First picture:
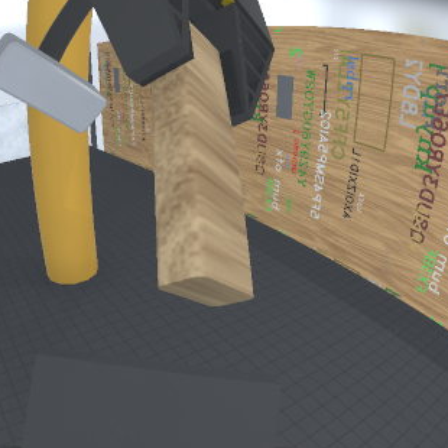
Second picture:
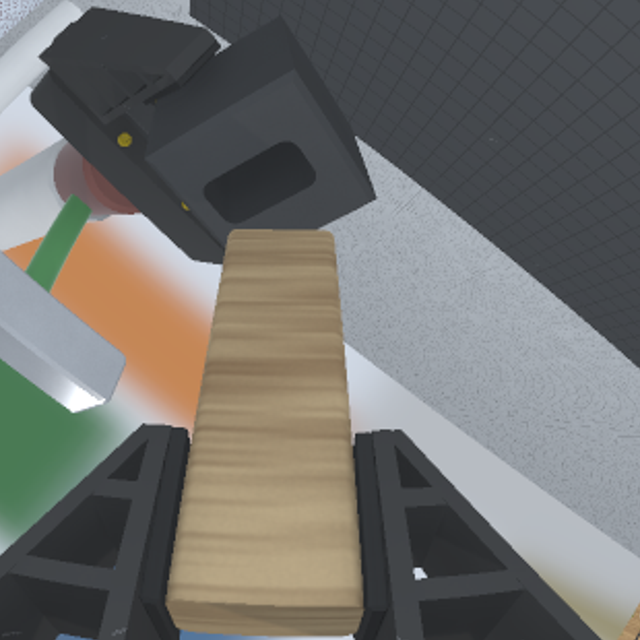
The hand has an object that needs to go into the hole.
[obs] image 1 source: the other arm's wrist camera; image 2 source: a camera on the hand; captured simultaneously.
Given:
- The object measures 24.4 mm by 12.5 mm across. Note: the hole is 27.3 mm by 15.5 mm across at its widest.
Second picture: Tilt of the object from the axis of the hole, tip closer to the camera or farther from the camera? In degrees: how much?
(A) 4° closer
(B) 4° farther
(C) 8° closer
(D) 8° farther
D
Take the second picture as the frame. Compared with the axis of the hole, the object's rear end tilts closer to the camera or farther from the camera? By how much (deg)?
Closer, 8°
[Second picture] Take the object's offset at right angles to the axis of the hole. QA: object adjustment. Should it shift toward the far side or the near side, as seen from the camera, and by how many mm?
Near side, 7 mm
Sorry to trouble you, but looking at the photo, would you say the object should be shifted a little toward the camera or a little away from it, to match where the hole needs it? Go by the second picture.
toward
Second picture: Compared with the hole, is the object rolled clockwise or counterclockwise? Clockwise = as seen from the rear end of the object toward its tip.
Clockwise
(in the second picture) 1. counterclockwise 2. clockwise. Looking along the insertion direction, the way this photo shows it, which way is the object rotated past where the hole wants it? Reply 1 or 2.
2
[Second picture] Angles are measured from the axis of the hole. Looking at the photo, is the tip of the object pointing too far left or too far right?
It's pointing too far right.
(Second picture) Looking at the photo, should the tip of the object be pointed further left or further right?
It should be pointed further left.
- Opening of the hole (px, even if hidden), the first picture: [165, 372]
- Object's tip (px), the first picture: [209, 293]
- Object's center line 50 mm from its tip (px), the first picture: [194, 120]
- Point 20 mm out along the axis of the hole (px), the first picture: [177, 285]
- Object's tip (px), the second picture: [281, 252]
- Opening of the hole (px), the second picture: [259, 184]
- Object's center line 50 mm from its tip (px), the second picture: [273, 419]
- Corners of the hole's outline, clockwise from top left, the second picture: [197, 188], [291, 135], [321, 180], [231, 228]
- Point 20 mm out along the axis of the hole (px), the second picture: [264, 235]
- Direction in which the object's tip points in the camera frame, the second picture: [0.02, -0.50, 0.86]
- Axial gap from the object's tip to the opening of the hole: 19 mm
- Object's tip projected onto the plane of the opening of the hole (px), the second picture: [275, 203]
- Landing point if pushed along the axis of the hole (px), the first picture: [199, 376]
